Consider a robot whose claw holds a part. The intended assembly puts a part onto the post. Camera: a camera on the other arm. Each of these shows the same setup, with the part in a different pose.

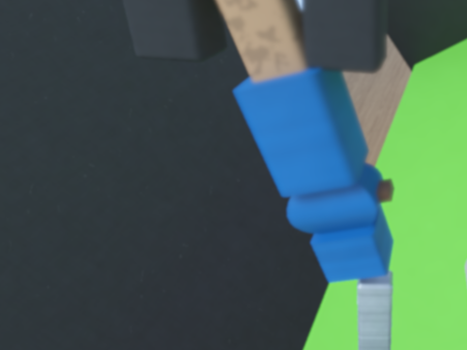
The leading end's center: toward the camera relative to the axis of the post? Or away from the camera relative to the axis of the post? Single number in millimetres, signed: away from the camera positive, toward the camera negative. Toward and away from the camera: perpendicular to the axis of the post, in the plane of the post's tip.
0

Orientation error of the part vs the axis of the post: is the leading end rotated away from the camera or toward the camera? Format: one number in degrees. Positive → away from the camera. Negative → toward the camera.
-1

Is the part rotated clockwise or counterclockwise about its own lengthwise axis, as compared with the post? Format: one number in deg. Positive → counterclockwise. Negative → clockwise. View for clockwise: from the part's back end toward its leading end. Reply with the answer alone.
-7

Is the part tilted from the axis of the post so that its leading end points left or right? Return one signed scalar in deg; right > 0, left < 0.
17
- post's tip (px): (375, 276)
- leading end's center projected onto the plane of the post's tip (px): (362, 279)

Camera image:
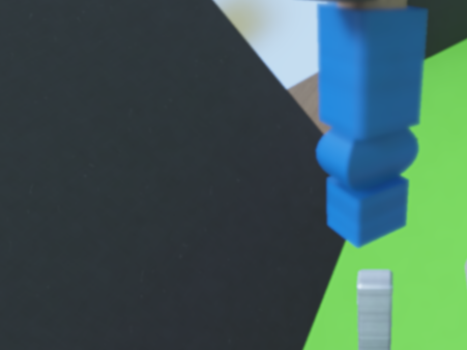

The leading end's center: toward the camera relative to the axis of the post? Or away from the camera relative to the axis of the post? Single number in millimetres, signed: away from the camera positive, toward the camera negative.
1

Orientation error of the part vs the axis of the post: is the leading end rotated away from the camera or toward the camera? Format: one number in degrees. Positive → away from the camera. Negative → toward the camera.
-5

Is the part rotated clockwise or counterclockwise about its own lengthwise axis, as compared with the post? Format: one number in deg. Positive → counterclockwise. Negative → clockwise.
41

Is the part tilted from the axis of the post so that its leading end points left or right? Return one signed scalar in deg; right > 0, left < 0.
-1
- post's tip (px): (375, 276)
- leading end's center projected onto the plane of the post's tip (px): (367, 274)

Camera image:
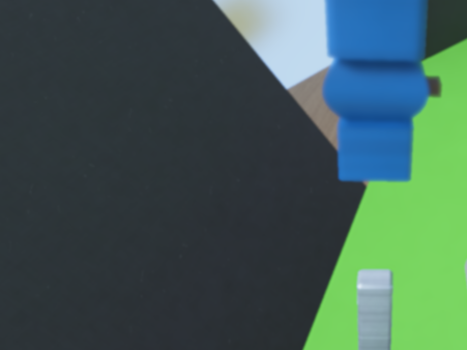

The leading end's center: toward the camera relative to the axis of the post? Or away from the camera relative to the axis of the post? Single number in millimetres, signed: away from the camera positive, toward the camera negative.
0

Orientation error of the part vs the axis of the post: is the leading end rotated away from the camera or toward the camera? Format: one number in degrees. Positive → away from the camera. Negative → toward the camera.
0

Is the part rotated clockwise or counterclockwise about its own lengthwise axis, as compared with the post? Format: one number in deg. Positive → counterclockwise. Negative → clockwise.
0

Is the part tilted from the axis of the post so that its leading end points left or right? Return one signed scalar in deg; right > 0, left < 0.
0
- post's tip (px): (375, 276)
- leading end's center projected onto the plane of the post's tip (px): (375, 276)

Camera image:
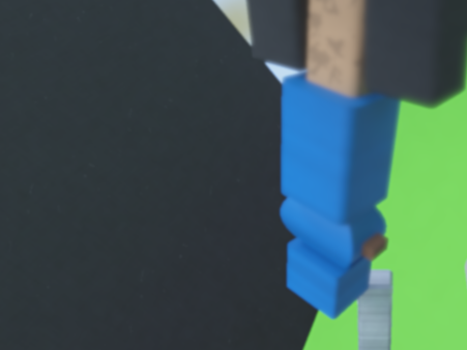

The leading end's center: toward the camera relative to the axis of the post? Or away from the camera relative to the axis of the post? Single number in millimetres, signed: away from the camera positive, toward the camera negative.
-4

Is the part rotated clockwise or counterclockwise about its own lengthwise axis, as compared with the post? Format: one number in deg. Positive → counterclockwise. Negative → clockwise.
-36

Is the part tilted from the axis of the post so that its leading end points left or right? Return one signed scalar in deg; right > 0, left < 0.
-6
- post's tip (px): (375, 276)
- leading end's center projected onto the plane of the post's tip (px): (328, 299)

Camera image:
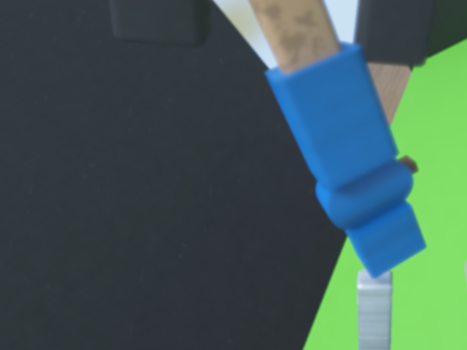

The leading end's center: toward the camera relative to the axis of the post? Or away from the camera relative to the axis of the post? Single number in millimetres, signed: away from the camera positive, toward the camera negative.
0

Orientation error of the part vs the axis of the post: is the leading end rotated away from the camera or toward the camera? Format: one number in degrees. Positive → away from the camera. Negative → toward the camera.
-1

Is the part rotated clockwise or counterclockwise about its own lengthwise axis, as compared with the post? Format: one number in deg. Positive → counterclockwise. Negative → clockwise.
25

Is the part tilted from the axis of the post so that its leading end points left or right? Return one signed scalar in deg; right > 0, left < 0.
19
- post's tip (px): (375, 276)
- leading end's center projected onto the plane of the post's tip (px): (390, 276)

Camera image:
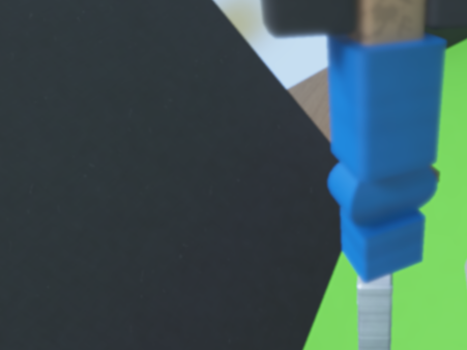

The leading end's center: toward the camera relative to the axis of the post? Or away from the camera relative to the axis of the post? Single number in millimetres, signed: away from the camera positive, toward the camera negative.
-4

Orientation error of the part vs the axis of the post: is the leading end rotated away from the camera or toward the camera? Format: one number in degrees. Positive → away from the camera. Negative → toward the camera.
0

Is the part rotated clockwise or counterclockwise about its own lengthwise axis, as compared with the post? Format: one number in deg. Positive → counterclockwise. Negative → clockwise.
29

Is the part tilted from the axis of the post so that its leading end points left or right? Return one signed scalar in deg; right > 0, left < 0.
0
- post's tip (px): (375, 276)
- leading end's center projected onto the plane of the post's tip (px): (381, 294)

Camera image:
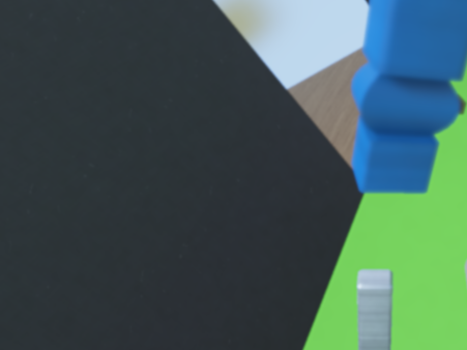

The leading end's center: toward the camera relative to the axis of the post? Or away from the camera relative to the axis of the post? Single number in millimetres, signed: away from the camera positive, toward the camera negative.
0

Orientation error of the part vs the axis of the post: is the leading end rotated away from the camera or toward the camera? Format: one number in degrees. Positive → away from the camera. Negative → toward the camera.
0

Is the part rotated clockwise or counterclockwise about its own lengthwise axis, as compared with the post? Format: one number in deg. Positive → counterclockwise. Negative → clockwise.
14

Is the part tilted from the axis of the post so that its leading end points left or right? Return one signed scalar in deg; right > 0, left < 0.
-9
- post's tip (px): (375, 276)
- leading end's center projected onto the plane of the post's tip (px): (386, 277)

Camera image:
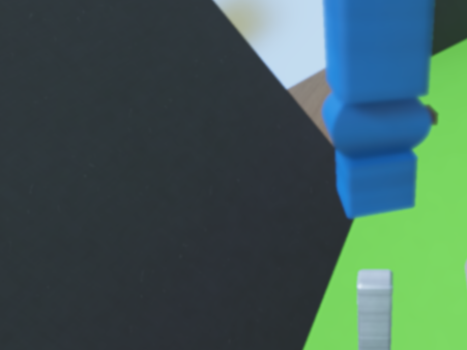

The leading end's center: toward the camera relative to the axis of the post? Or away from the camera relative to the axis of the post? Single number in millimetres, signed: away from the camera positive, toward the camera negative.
-1

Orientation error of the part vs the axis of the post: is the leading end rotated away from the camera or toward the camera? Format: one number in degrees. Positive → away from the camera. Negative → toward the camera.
0

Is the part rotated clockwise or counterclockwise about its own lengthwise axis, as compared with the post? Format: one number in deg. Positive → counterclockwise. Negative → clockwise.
17

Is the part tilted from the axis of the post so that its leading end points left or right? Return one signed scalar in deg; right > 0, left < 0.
0
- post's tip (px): (375, 276)
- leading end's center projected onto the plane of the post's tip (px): (374, 281)
